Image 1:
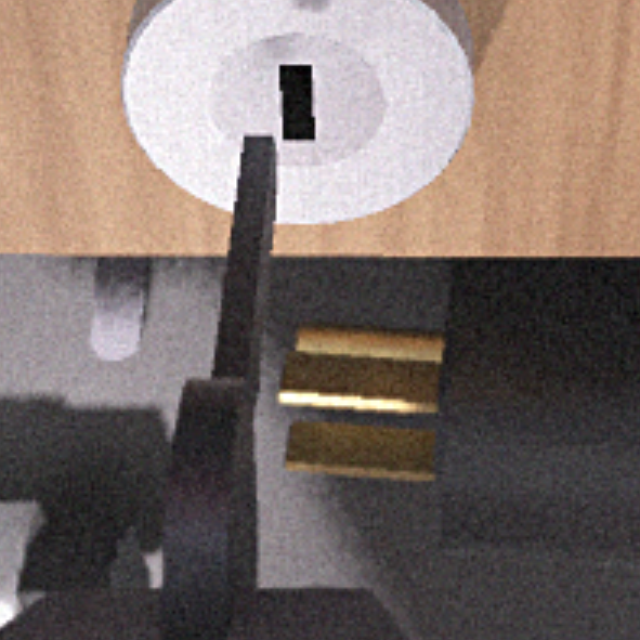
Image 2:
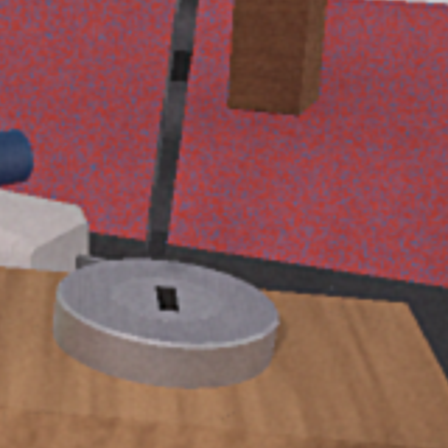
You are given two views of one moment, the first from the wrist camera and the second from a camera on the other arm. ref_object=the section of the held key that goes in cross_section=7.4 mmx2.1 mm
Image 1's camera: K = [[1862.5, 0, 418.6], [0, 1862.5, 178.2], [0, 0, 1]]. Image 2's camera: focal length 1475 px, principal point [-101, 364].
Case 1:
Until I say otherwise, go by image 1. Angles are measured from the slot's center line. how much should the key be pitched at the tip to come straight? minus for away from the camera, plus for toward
+12°

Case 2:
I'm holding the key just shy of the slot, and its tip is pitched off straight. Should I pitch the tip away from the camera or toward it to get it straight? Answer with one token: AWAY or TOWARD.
TOWARD

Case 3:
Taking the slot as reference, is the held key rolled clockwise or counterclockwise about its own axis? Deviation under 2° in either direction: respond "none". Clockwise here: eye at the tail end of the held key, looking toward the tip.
none

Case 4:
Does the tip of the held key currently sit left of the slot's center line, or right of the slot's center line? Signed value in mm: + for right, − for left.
-2.2

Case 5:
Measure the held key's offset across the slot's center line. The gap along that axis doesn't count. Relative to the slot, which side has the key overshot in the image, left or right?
Left

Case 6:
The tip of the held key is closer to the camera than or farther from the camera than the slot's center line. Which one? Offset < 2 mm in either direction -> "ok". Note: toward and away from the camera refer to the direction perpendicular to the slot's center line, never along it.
ok
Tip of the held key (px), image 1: [262, 158]
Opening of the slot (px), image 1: [297, 103]
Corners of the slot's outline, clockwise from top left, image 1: [278, 63], [312, 64], [315, 140], [283, 140]
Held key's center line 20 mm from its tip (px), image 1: [244, 317]
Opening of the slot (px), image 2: [167, 298]
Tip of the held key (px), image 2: [154, 253]
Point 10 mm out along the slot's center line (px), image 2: [178, 221]
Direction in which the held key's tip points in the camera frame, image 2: [-0.09, 0.97, 0.23]
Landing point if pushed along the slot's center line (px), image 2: [148, 297]
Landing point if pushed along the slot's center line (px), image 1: [267, 105]

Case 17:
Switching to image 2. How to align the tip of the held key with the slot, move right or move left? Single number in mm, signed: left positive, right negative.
-2.2

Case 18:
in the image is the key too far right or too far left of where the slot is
too far left

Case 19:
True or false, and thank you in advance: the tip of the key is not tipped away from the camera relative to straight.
True
